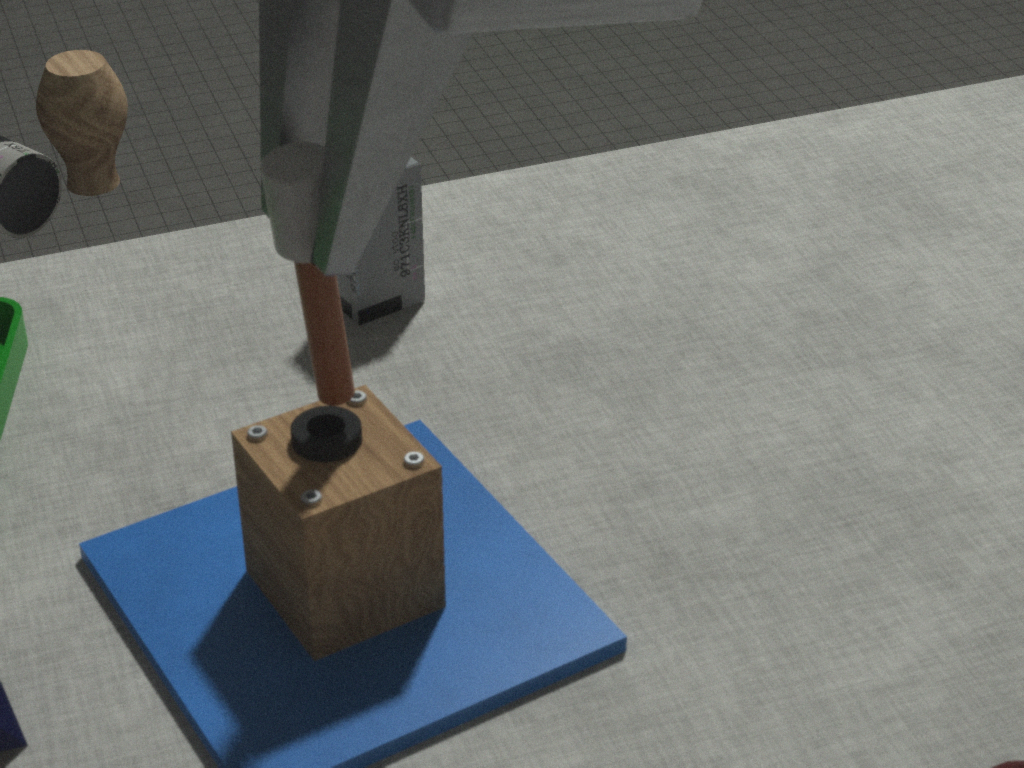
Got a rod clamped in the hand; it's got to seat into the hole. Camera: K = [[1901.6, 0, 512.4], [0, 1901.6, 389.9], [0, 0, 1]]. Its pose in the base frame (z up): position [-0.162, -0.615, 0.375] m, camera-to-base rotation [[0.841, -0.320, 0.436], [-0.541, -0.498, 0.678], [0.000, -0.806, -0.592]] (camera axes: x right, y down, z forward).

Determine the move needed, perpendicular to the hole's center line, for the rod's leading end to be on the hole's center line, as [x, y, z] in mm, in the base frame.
[-3.7, 0.2, 0.0]
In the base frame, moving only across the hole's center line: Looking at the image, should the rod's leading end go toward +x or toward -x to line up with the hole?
-x
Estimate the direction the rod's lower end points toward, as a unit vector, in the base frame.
[0.10, 0.02, -1.00]
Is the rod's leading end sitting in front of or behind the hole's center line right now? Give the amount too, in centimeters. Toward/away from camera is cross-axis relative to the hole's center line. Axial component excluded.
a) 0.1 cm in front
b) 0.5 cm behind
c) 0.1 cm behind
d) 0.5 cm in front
c
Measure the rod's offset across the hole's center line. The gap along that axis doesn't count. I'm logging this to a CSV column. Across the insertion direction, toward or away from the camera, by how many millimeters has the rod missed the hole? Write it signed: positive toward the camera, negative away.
-1
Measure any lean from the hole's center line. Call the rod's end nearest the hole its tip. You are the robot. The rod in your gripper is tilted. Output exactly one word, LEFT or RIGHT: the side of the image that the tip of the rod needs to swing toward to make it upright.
LEFT
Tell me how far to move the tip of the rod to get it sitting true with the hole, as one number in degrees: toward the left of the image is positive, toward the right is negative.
4°
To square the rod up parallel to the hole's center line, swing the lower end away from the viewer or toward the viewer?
toward
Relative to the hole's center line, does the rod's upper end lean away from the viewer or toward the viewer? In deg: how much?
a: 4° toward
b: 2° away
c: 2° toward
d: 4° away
a
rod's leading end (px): x=336, y=394
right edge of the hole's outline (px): x=345, y=424
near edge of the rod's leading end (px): x=337, y=405
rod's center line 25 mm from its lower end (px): x=324, y=322
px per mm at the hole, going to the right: 3.7
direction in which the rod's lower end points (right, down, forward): [0.07, 0.76, 0.65]
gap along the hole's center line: 0.9 cm
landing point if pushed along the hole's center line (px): x=338, y=421
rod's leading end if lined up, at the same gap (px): x=323, y=398
